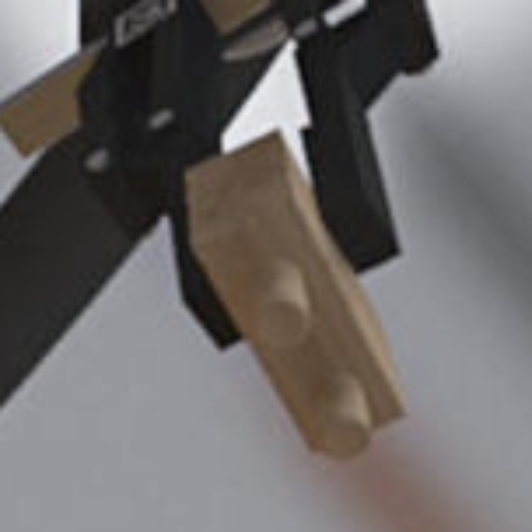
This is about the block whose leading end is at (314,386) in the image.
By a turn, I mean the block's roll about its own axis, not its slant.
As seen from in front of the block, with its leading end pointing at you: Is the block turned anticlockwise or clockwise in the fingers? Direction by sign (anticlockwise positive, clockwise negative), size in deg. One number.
-5.1
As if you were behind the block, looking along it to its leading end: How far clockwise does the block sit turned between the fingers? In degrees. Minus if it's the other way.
-5.1
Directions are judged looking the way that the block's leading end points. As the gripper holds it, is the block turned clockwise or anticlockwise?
Anticlockwise
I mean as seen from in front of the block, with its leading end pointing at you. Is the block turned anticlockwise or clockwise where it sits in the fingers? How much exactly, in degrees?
Clockwise, 5.1°
